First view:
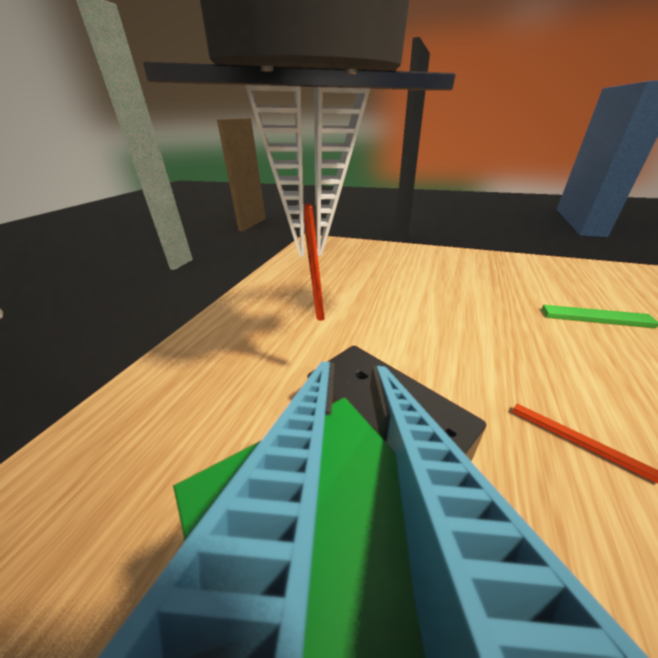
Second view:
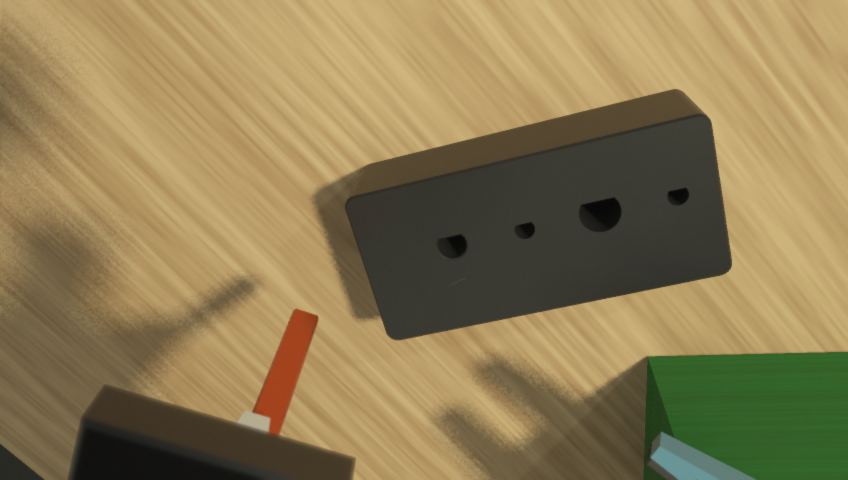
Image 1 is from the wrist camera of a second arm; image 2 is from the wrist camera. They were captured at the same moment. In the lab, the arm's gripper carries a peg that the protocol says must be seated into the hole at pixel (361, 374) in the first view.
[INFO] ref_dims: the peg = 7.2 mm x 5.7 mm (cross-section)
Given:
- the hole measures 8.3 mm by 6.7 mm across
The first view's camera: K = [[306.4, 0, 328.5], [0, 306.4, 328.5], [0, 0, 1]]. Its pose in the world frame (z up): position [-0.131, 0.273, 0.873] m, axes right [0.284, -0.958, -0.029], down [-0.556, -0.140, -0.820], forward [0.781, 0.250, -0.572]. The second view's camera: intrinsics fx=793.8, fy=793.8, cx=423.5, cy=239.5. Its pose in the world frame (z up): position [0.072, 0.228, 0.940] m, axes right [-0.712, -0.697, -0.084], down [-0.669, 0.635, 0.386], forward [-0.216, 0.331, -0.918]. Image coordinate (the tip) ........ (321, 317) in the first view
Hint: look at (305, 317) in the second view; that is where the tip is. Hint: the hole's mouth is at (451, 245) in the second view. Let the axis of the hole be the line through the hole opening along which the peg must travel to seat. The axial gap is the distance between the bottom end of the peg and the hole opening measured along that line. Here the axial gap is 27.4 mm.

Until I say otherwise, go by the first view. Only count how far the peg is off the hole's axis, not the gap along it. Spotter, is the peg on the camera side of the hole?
No

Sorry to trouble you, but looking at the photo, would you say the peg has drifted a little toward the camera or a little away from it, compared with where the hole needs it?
away

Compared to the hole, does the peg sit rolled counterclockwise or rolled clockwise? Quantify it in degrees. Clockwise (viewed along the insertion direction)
35 degrees clockwise

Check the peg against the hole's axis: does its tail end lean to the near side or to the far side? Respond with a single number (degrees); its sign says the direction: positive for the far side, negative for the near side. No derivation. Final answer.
-3

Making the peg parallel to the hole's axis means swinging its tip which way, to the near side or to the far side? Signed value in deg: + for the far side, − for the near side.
-3

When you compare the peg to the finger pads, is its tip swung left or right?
Right
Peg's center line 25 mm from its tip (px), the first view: (317, 286)
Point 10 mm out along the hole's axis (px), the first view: (362, 363)
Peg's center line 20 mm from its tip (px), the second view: (288, 362)
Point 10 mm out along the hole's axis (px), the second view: (450, 260)
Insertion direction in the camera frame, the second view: [0.08, -0.39, 0.92]
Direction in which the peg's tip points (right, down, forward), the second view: [0.07, -0.45, 0.89]
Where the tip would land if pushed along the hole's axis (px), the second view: (325, 273)
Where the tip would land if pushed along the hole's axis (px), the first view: (323, 349)

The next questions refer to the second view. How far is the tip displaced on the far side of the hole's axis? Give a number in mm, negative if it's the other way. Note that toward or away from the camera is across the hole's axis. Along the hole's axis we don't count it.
20.2

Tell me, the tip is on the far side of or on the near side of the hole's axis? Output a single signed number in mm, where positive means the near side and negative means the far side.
-20.2
